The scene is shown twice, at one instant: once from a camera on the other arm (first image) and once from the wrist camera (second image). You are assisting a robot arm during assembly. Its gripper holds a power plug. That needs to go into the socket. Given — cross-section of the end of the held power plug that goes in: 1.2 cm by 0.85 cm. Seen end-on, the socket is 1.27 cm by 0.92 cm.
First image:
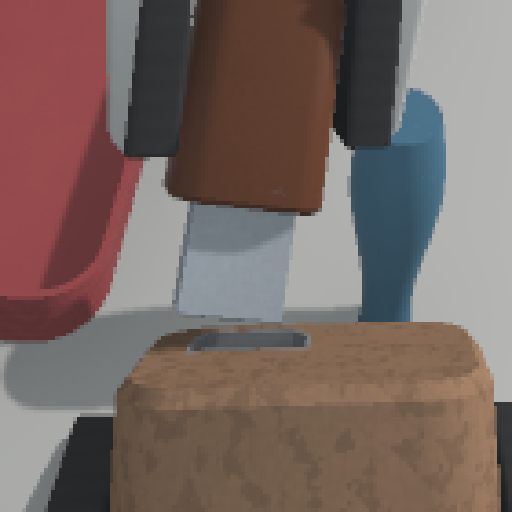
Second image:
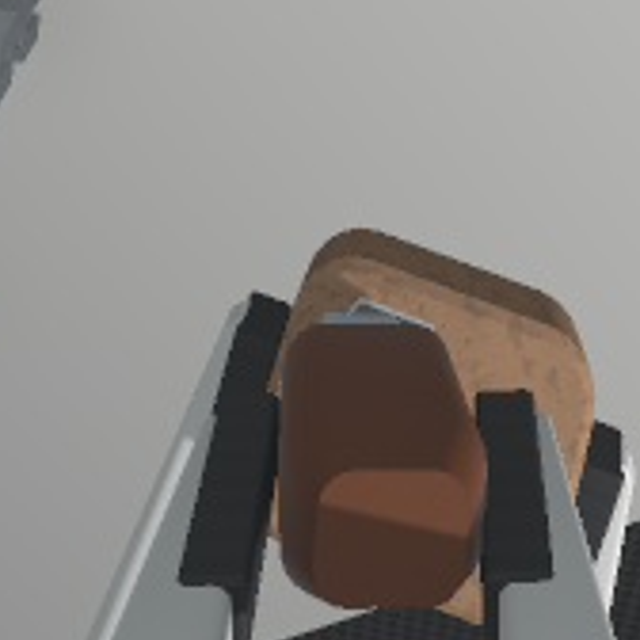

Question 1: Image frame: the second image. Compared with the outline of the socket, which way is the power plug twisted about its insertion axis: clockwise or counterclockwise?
It's twisted counterclockwise.

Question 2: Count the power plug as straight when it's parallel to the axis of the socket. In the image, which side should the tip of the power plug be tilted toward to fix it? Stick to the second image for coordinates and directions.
Right

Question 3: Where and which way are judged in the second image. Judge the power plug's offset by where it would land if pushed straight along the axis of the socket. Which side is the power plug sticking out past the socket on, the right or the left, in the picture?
left

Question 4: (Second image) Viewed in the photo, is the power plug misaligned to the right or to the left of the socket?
Left

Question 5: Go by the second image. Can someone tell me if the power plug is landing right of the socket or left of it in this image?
It's landing left of it.
